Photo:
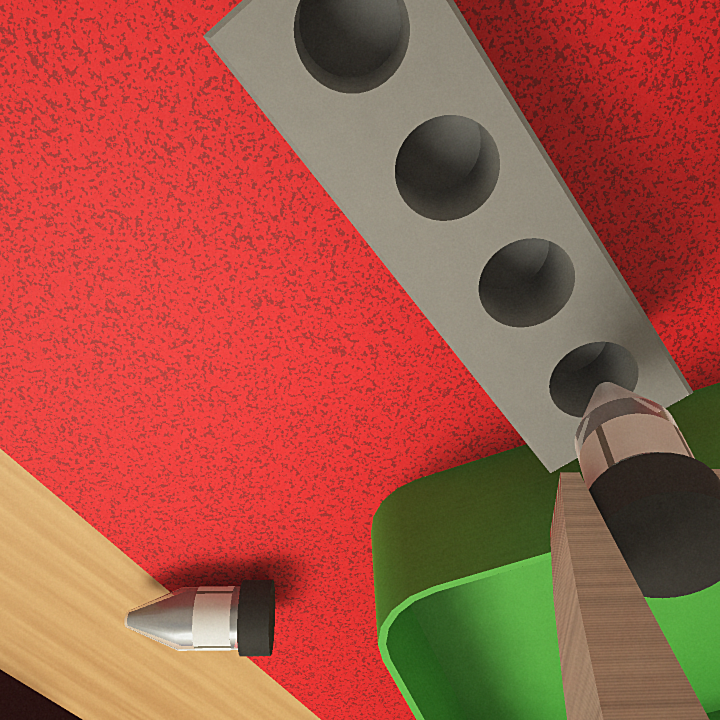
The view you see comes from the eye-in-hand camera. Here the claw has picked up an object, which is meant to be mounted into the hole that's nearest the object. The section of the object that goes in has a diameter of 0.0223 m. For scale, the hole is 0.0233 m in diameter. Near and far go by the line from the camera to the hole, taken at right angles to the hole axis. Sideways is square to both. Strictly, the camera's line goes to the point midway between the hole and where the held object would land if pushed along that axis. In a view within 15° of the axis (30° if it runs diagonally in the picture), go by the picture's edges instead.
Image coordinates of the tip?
(606, 391)
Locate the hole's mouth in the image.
(593, 380)
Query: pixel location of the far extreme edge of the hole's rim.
(612, 410)
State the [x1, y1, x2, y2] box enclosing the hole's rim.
[549, 341, 638, 417]
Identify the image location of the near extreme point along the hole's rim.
(573, 349)
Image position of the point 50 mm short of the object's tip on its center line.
(663, 533)
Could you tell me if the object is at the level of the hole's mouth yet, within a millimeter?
no
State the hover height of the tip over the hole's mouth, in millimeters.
7 mm
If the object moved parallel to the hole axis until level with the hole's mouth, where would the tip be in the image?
(596, 376)
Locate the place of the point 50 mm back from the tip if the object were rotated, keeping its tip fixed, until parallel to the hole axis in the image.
(695, 532)
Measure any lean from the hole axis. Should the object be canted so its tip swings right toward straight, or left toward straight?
Left
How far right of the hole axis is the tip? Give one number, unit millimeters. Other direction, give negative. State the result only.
+1
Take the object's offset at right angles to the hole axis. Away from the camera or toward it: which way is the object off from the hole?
toward
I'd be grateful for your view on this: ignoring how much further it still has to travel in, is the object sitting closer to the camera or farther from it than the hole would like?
closer
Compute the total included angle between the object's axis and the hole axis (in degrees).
6.8°
